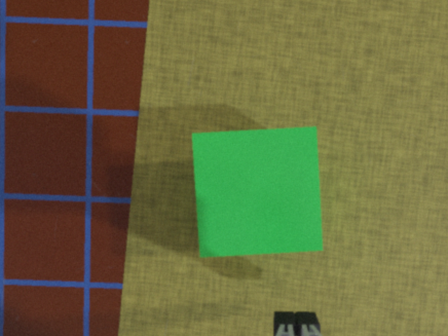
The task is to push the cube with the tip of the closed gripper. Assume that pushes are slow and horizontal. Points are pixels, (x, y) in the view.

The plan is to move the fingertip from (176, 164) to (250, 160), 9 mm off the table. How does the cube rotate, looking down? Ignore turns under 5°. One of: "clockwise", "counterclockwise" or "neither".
clockwise
